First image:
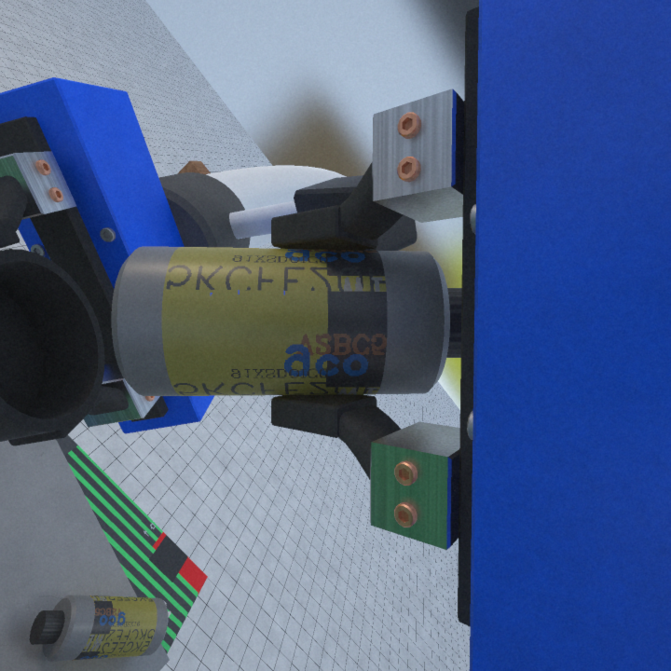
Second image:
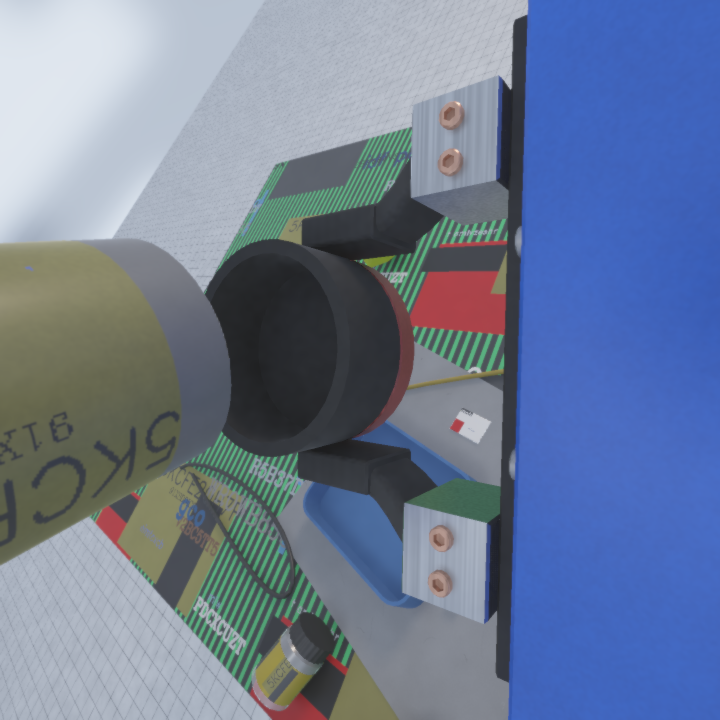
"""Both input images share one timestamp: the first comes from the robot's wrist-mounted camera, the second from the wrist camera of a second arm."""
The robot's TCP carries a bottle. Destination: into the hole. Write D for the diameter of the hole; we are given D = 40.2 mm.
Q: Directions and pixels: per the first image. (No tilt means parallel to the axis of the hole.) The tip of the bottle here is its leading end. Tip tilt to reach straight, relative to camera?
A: 8.2° away from the camera.
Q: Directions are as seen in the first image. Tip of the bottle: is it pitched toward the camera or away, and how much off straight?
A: Toward, 8.2°
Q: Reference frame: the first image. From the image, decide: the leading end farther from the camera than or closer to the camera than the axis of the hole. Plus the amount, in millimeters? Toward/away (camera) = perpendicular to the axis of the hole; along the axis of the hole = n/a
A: Farther, 1 mm
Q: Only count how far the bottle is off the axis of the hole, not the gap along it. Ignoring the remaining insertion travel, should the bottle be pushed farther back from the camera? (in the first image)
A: No.
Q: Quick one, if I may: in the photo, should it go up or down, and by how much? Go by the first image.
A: Up, 1 mm
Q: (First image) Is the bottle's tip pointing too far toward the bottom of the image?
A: No
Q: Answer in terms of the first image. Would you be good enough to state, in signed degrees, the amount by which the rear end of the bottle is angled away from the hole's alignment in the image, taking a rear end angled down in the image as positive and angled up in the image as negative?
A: +12.8°
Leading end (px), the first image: (140, 321)
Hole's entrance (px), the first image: (45, 339)
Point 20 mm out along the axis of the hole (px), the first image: (118, 323)
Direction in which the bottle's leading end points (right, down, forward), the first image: [-1.00, 0.00, -0.08]
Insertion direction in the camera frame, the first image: [-0.98, 0.20, 0.09]
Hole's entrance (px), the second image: (261, 348)
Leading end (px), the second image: (157, 351)
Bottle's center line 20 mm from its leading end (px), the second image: (26, 389)
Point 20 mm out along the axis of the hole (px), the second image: (178, 346)
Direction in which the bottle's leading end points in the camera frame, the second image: [0.49, -0.26, 0.83]
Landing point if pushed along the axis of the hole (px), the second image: (265, 352)
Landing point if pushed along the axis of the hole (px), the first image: (49, 341)
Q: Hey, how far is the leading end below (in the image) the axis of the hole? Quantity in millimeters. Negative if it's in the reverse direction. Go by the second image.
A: +1
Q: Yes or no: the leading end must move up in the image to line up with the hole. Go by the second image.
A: Yes
